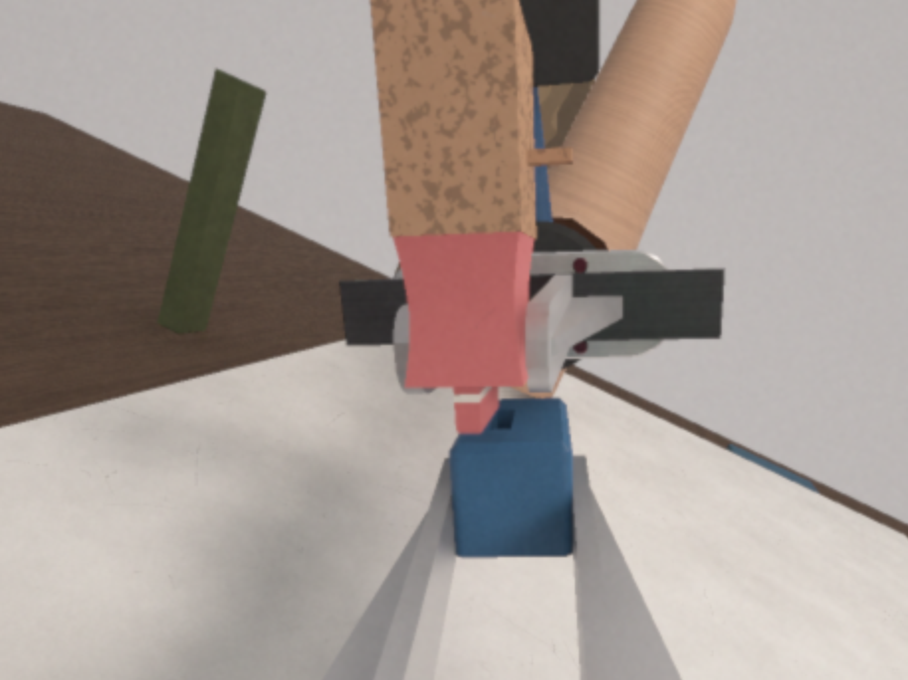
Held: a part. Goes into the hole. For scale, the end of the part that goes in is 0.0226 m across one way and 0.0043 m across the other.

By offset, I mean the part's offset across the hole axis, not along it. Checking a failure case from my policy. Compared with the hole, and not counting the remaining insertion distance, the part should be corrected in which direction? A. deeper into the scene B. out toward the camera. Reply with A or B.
A

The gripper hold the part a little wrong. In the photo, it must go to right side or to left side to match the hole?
Right side

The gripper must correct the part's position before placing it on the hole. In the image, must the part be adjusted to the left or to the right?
To the right

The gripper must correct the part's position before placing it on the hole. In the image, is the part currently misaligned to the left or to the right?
To the left
